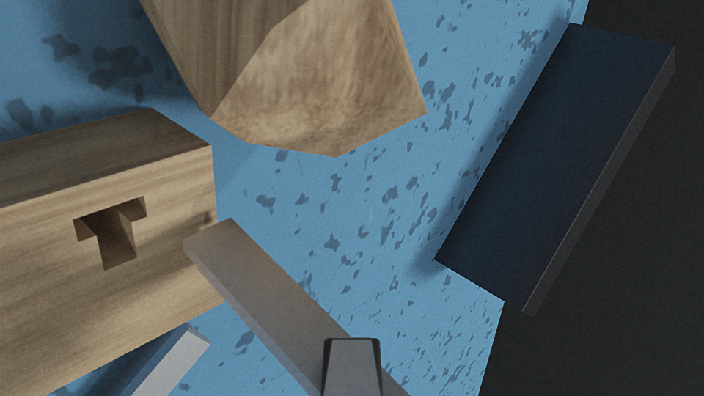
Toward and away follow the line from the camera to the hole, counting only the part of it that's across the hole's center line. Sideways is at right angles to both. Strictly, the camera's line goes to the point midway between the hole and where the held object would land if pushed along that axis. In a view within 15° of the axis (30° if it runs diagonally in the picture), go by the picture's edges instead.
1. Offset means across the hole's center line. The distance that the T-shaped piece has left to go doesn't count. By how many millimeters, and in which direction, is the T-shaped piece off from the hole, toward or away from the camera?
16.3 mm away from the camera
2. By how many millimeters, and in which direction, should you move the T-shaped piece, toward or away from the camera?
16.3 mm toward the camera
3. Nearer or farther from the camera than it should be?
farther
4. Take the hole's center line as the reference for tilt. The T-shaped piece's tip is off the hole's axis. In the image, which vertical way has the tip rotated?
Up
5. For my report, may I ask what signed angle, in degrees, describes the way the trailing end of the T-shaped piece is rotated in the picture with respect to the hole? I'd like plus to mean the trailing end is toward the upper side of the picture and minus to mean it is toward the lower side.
-5°
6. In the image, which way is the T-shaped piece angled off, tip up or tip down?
Tip up
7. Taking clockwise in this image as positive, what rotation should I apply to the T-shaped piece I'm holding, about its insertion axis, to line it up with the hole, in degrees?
+3°
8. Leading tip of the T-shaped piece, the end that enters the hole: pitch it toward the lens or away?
Away
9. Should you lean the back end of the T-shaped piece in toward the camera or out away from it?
toward
